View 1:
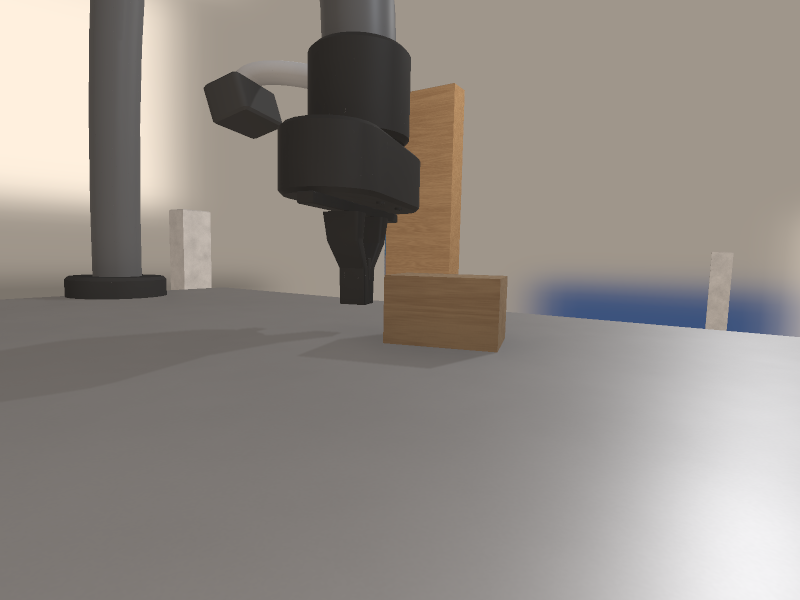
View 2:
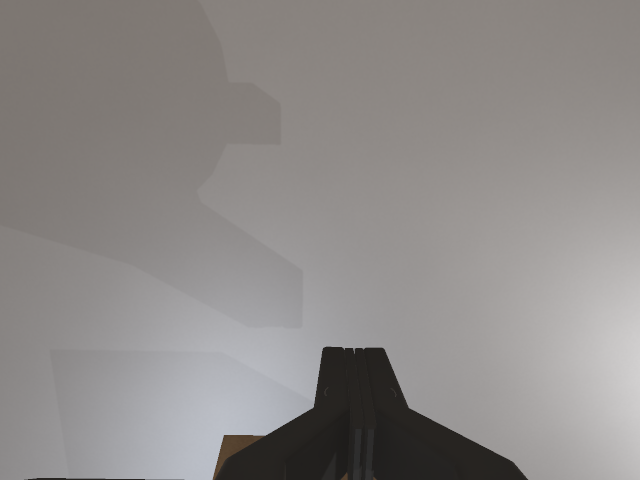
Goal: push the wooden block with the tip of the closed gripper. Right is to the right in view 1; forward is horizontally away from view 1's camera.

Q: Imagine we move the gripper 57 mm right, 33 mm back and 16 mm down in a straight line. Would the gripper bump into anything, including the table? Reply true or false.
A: true
